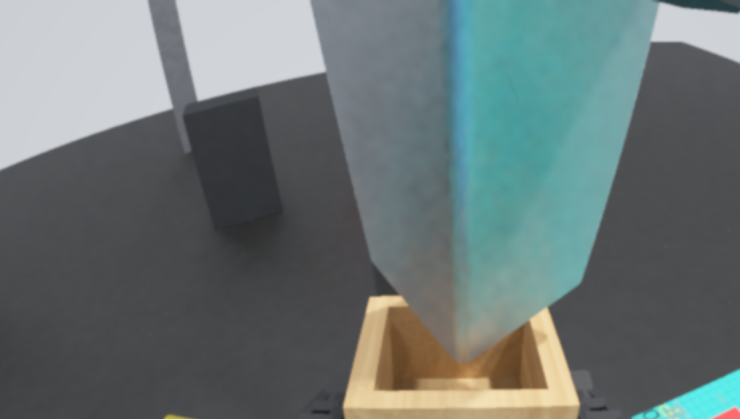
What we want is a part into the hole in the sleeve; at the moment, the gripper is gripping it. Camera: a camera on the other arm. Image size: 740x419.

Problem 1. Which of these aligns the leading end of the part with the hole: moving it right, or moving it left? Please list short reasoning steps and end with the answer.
Tip at (475,265), hole at (459,343)
Gap along the axis ≈ 14.8 mm
Pushed straight in, it lands at (474,332)
Its miss has a component of 14.8 px right
Scale that way ≈ 5.02 px/mm
Offset = 14.8 / 5.02 = 2.9 mm
So: left
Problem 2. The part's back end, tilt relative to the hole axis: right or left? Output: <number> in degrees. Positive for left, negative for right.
0
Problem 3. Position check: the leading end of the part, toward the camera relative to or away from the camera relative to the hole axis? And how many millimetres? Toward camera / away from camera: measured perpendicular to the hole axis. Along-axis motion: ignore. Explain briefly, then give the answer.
Tip at (475,265), hole at (459,343)
Gap along the axis ≈ 14.8 mm
Pushed straight in, it lands at (474,332)
Its miss has a component of 10.4 px away from the camera
Scale that way ≈ 2.67 px/mm
Offset = 10.4 / 2.67 = 3.9 mm
So: away, 3.9 mm
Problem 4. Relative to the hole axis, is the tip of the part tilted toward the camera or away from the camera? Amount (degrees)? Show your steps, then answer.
If it were straight, the part would be seen about 66° from end-on
It's seen about 35° from end-on
Its back end leans 66 - 35 = 31° toward the camera, so its tip points away from the camera
So: away, 31°
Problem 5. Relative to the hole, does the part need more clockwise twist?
Yes.
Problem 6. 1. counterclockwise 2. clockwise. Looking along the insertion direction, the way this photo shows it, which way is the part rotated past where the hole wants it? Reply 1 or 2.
1
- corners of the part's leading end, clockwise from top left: (366,254), (486,184), (586,278), (460,368)
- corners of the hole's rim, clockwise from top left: (388,306), (525,305), (548,389), (373,391)
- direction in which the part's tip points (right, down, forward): [0.05, 0.48, 0.87]
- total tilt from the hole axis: 31°
